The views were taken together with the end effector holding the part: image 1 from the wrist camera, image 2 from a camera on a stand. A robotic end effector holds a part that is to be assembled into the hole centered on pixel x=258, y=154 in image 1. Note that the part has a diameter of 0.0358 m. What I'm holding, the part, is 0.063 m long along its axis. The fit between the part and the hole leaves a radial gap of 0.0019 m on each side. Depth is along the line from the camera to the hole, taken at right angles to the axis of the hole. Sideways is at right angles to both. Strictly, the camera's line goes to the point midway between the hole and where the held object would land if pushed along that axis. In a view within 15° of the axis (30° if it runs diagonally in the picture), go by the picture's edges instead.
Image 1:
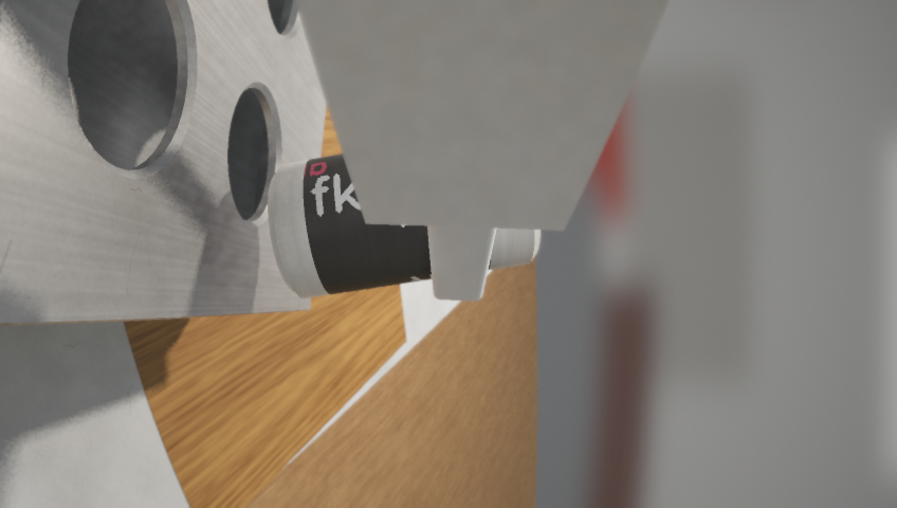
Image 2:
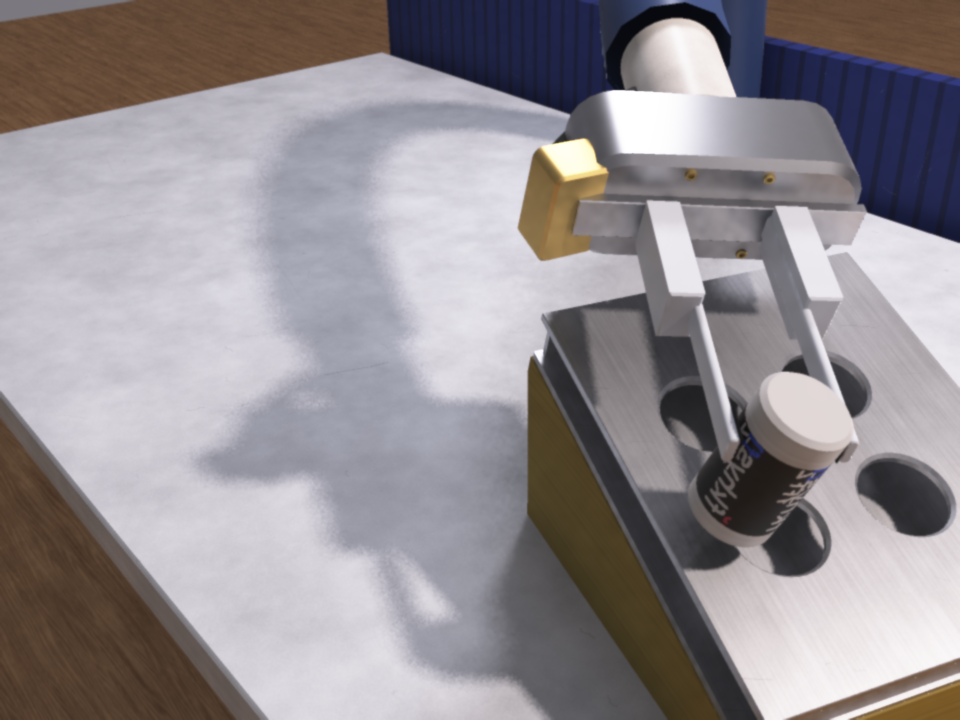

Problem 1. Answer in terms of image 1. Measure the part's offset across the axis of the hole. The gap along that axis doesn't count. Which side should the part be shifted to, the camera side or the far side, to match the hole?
The far side, 11.8 mm.
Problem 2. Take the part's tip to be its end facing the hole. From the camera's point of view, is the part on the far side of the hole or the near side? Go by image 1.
The near side
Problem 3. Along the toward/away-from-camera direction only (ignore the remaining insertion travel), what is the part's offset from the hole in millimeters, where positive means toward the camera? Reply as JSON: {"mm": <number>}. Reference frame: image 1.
{"mm": 11.8}
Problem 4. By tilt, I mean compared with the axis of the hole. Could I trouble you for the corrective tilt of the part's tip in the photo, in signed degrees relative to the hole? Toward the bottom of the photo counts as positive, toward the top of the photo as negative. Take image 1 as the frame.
-11°
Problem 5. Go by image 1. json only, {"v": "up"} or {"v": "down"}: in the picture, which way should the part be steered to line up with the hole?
{"v": "up"}
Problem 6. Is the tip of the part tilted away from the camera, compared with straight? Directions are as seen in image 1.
No
